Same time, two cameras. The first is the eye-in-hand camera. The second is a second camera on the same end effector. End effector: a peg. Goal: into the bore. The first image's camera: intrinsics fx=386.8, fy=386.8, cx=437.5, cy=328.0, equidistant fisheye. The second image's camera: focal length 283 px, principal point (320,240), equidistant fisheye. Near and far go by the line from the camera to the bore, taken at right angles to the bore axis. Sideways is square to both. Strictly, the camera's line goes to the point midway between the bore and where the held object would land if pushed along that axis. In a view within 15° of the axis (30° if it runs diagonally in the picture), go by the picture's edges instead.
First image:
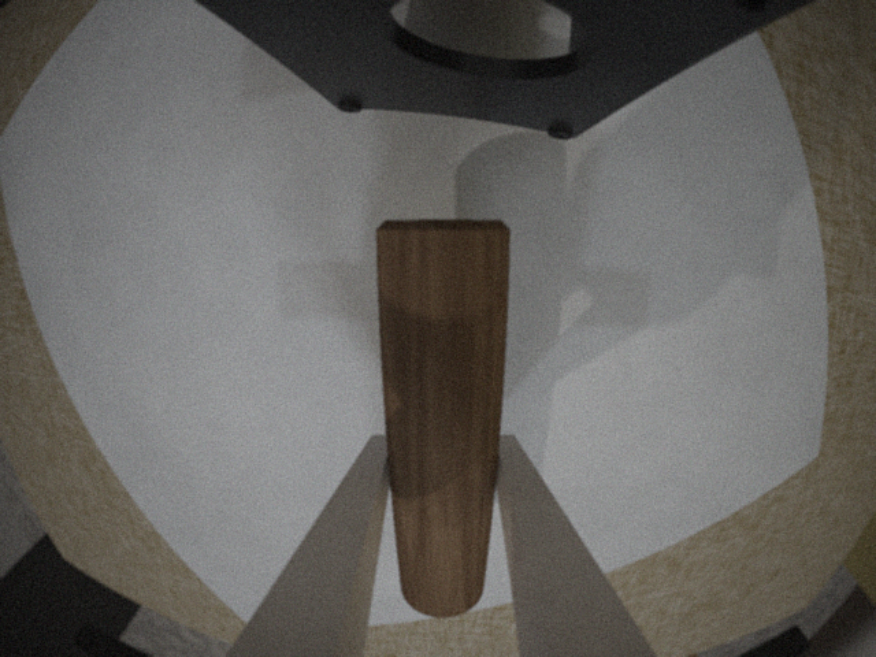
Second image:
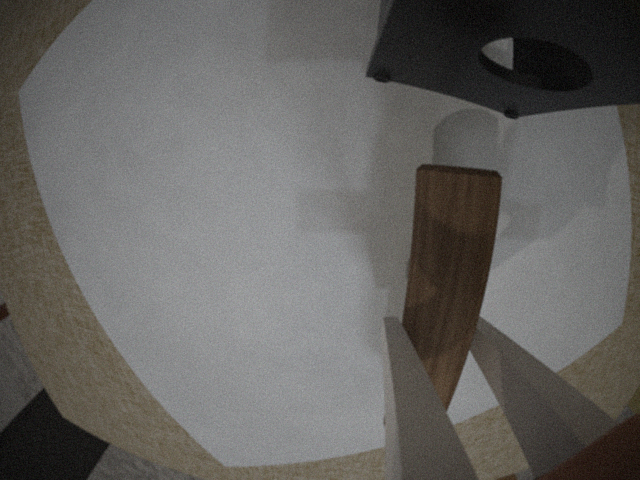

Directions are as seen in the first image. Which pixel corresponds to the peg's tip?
(443,219)
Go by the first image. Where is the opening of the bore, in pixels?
(488,42)
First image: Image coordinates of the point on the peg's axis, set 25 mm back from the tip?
(443,328)
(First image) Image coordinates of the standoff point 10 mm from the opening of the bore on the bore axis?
(479,102)
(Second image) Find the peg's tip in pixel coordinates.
(459,166)
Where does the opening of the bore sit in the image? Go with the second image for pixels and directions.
(535,68)
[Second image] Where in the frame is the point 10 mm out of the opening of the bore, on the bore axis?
(534,105)
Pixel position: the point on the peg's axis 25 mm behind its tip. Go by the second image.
(453,240)
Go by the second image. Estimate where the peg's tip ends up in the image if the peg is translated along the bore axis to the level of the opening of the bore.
(469,86)
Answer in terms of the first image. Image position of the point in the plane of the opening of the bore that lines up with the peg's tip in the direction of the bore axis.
(460,98)
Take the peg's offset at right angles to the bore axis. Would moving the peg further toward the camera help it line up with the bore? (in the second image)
Yes
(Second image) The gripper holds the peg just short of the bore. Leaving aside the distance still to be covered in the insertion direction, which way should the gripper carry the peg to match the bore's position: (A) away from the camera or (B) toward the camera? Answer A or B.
B
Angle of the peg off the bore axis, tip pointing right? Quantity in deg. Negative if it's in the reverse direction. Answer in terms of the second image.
-7
